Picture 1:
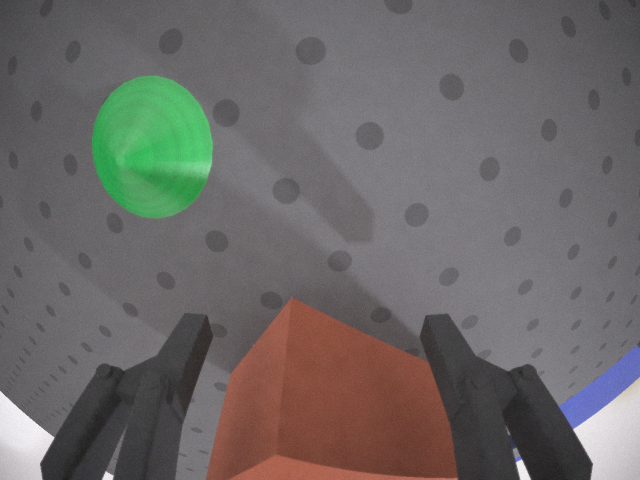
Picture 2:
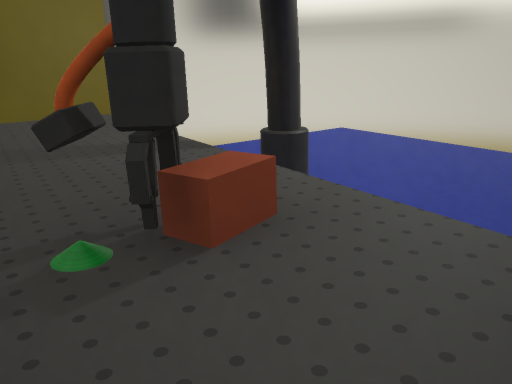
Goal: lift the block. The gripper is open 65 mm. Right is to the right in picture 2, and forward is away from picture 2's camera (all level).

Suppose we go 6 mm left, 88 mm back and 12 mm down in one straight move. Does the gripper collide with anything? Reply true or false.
true
